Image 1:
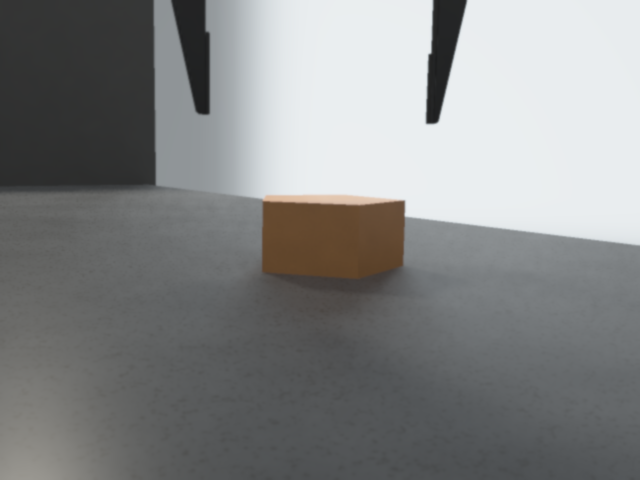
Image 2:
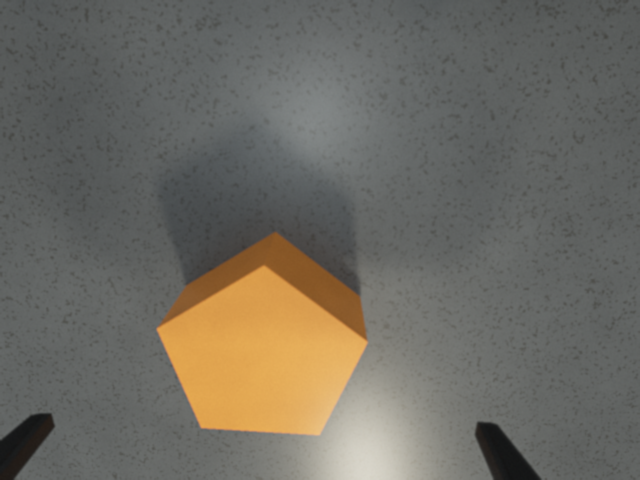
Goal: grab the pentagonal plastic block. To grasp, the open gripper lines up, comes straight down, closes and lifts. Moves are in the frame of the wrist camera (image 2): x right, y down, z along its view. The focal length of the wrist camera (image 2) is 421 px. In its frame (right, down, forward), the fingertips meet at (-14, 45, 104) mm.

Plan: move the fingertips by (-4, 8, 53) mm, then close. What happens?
It's held firmly, and lifts cleanly.

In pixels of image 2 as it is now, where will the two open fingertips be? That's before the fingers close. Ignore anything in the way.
(133, 379) and (411, 385)

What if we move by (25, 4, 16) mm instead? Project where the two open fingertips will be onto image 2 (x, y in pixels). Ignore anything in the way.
(177, 408) and (541, 415)

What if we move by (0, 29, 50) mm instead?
(140, 439) and (424, 445)
